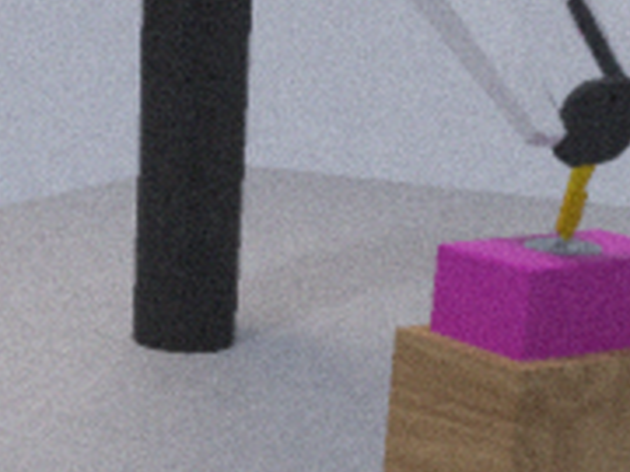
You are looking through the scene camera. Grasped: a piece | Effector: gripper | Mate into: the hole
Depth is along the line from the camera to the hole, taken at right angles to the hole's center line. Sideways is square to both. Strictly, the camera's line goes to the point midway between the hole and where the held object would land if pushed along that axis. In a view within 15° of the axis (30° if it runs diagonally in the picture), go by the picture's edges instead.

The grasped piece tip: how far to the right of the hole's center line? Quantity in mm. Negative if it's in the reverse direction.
0

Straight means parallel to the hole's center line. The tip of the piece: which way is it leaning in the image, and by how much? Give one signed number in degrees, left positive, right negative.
8°

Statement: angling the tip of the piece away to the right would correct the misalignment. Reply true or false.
true

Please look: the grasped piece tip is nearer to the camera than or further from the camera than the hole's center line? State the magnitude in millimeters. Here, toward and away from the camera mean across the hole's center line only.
Can't tell exactly from this view: probably between 11 mm nearer and 11 mm further. A closer look or another angle would help.

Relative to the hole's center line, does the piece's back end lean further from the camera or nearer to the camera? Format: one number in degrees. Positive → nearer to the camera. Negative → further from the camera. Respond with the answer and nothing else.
+18

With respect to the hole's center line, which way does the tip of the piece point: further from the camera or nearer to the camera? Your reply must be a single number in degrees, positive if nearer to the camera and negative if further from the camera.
-18

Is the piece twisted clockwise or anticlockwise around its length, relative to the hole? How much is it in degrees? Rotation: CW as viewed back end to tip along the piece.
Can't tell exactly from this view: probably between 57 deg clockwise and 5 deg anticlockwise. A closer look or another angle would help.

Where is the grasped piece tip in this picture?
(565,238)

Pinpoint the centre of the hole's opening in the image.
(563,244)

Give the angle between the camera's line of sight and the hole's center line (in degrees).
80

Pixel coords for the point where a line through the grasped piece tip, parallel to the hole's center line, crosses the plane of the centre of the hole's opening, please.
(564,246)

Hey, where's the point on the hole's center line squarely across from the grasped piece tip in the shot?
(564,236)
